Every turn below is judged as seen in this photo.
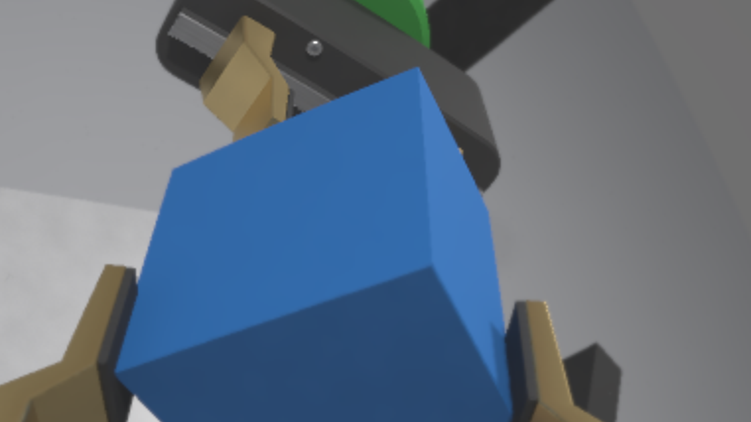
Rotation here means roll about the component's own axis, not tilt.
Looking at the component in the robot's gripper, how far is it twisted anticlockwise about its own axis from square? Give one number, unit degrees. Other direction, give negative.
30.6
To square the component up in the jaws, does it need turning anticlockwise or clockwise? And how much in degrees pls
Clockwise, 30.6 degrees
